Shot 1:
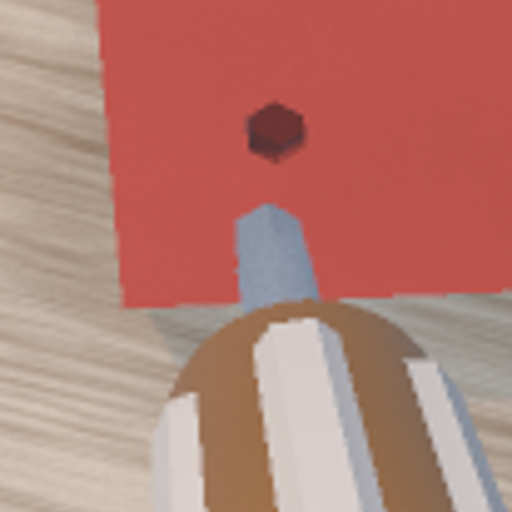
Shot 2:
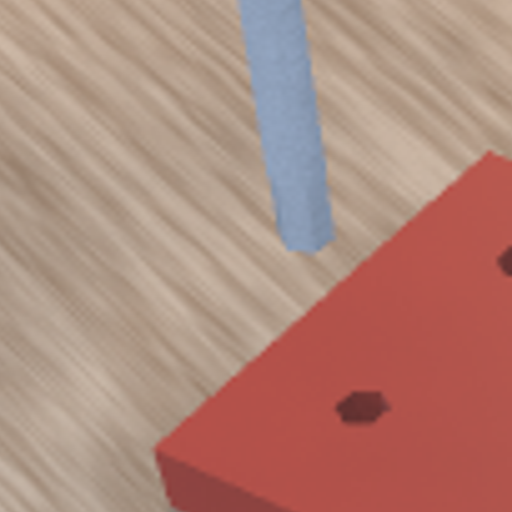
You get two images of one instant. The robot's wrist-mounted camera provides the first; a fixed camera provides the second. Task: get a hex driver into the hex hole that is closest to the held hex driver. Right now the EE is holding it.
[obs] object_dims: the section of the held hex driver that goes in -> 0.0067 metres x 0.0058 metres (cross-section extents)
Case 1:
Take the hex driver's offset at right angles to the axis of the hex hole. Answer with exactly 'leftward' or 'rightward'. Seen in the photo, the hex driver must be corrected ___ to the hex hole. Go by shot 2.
rightward
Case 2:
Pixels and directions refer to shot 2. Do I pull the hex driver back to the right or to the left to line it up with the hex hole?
right
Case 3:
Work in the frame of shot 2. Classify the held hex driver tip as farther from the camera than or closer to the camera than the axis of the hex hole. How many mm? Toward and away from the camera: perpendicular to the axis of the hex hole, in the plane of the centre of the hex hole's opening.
Closer, 1.8 mm
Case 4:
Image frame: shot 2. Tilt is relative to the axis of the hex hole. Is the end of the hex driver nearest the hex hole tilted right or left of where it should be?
left
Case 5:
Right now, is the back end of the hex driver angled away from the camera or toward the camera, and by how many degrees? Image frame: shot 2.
Toward the camera, 4.8 degrees
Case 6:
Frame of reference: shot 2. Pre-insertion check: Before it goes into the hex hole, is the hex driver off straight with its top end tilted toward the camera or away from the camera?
Its top end is tilted 4.8° toward the camera.
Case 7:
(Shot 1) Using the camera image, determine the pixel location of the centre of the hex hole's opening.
(276, 133)
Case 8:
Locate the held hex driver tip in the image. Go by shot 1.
(267, 235)
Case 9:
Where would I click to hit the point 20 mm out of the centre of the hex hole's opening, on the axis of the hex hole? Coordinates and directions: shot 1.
(268, 186)
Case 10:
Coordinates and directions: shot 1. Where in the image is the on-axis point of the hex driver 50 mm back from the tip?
(310, 451)
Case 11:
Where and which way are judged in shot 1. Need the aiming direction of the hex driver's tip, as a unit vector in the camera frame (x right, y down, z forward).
[-0.11, -0.32, 0.94]
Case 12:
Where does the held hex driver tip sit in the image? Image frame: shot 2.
(307, 237)
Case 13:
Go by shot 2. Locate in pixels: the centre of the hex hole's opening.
(362, 407)
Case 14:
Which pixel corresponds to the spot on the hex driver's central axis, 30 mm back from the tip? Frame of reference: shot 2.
(273, 22)
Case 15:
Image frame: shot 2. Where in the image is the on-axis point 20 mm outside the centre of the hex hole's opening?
(332, 275)
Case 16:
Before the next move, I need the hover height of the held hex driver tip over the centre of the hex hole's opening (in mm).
27.3 mm
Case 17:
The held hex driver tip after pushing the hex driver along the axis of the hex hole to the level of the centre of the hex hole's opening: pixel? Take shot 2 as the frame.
(349, 419)
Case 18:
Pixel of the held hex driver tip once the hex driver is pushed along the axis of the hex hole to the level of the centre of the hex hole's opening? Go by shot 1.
(278, 156)
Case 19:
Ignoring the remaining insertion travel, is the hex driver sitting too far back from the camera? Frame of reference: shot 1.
Yes.
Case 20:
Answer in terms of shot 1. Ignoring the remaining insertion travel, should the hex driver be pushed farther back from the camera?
No.
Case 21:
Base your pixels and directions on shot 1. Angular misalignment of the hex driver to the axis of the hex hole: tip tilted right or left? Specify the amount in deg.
Left, 5.9°
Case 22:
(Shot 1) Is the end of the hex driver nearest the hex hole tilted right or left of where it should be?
left
